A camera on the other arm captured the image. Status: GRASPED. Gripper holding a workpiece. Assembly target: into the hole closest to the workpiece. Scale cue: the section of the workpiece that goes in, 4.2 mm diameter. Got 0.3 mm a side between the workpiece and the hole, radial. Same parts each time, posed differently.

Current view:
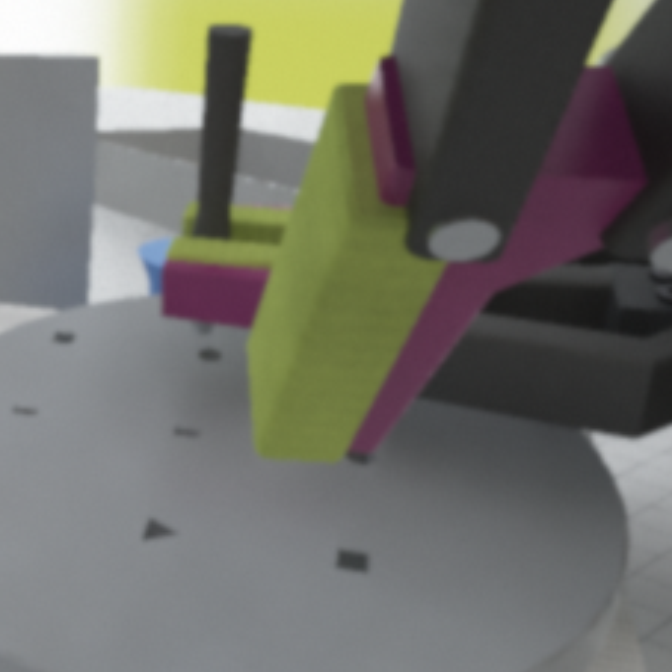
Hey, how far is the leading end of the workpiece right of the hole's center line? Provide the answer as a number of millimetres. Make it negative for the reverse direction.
-1.7

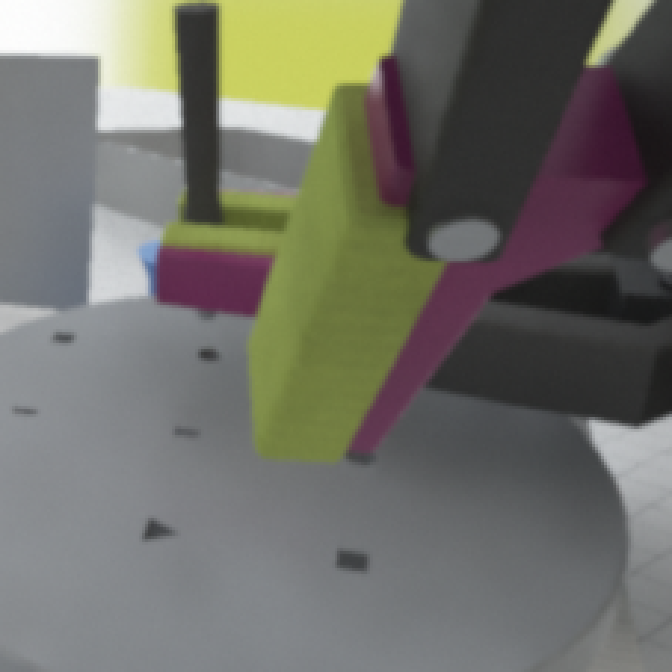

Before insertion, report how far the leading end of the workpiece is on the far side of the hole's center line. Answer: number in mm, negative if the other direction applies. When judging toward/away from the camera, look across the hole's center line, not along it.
-2.8

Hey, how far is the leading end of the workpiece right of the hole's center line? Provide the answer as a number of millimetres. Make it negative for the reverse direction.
-1.0

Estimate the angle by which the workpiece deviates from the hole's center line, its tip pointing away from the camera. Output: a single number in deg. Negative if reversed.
0

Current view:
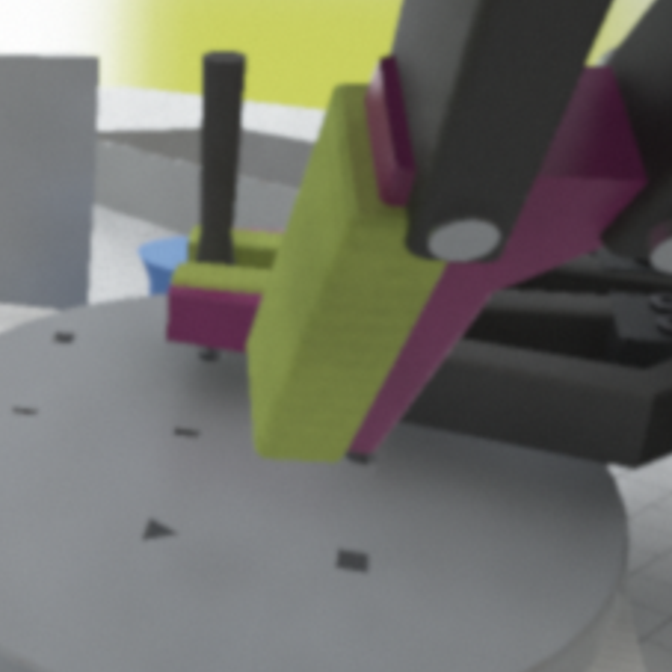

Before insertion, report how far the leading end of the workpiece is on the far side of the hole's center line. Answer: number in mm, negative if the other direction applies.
0.0

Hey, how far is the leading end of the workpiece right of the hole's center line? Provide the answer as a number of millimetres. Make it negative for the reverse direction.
0.0

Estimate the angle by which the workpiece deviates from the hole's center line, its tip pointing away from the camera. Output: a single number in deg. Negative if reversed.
0

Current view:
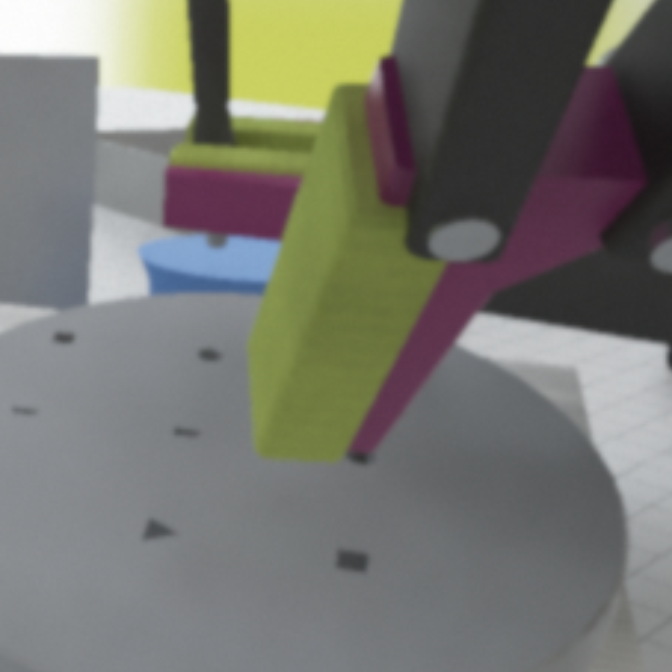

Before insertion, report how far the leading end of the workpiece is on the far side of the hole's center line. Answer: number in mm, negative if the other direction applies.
-6.4

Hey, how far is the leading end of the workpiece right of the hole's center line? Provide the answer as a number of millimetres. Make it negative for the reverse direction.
0.3

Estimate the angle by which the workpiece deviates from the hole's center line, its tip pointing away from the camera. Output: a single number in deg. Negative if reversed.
-1

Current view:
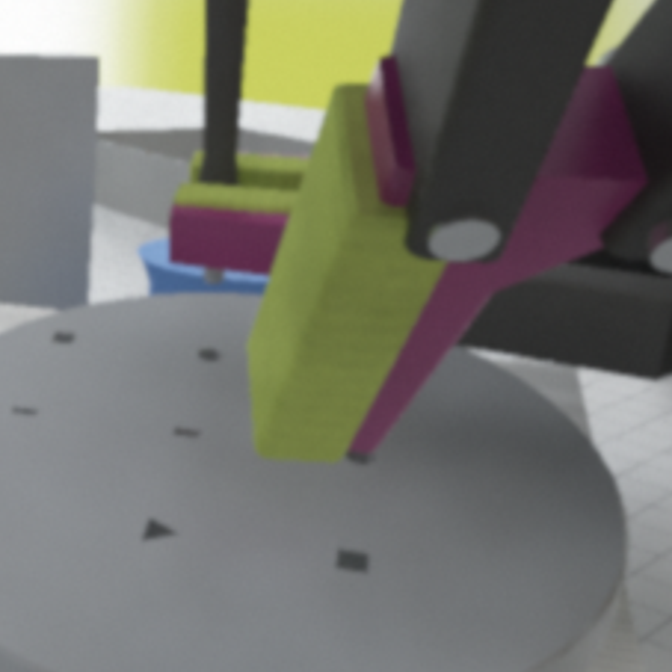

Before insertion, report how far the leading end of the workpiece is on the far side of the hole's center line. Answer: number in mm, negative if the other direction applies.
0.1

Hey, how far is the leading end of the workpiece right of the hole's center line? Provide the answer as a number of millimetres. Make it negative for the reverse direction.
0.0

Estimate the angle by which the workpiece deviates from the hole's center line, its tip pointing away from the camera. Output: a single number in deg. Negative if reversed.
0

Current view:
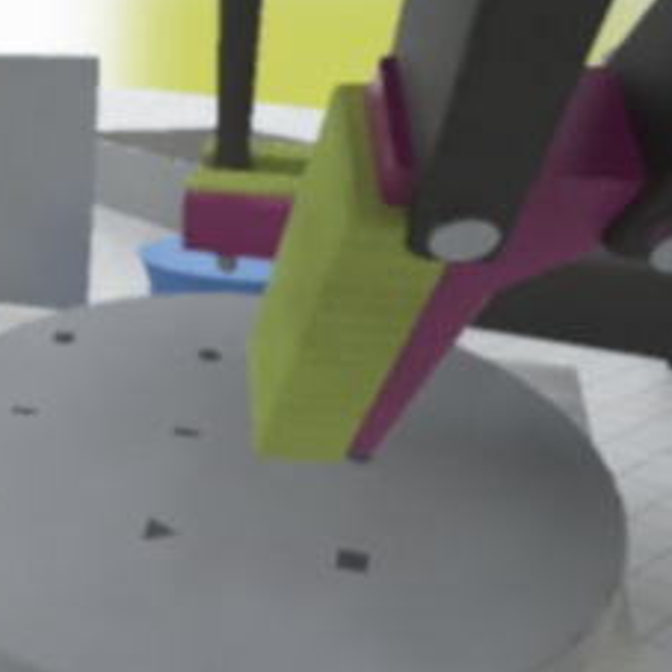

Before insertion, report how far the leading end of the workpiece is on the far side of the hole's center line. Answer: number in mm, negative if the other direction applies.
-2.0

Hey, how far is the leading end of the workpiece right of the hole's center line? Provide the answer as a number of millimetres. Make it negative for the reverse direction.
2.4

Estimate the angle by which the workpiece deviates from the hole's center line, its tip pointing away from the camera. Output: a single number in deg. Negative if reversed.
2

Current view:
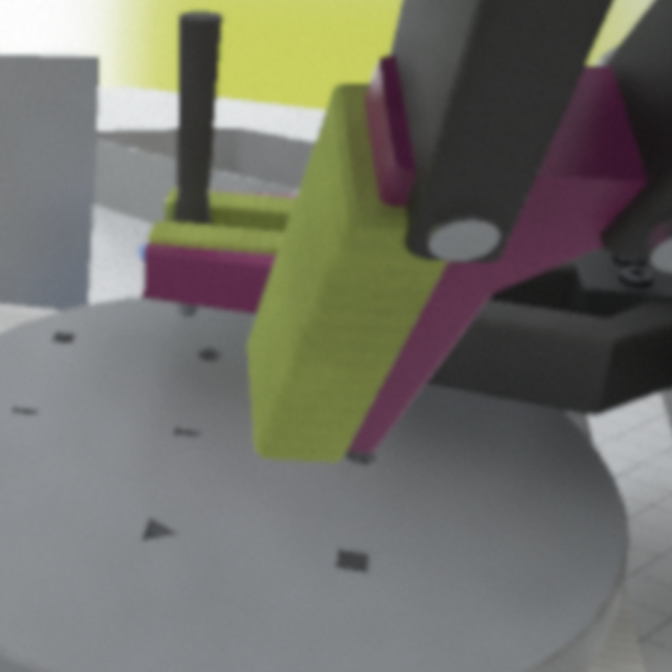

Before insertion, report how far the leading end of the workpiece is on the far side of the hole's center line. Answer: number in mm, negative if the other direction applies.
6.8

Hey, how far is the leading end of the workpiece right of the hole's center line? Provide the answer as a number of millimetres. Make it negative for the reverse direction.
-5.0

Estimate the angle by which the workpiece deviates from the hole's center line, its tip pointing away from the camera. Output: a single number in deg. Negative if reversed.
-2

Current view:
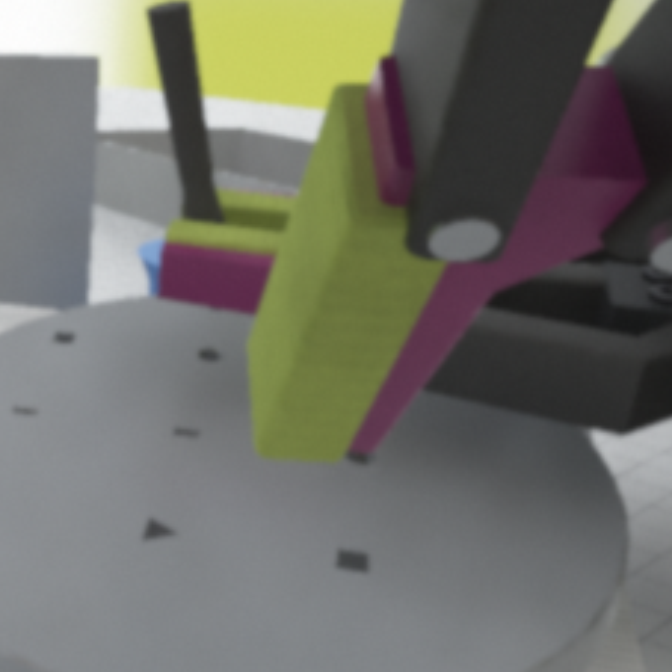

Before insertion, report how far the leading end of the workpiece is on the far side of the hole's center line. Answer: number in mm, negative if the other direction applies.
2.0

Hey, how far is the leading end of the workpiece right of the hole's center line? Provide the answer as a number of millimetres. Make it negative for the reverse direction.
1.1

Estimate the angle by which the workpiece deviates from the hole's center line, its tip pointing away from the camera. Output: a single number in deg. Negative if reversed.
-2
